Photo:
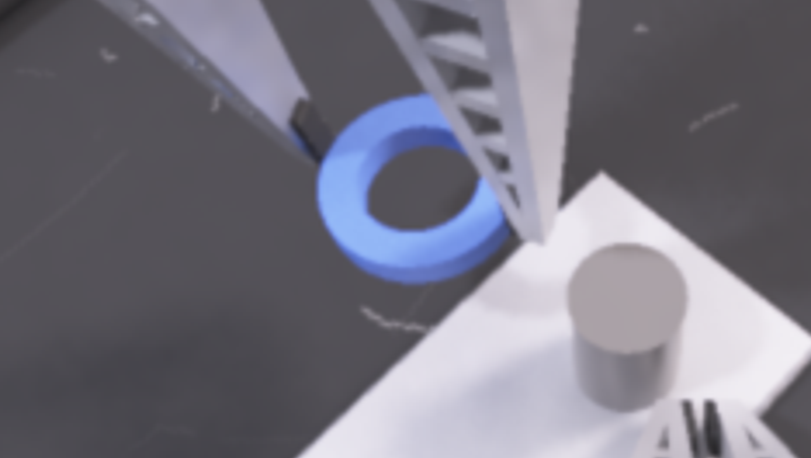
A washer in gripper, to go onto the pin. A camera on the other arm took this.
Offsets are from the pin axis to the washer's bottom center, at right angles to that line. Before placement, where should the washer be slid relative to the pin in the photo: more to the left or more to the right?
It should be slid more to the right.
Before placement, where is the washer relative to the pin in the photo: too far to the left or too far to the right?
It's too far to the left.
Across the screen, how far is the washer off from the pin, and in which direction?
26.0 mm to the left
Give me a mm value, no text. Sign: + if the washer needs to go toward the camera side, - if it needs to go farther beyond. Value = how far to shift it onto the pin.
19.9
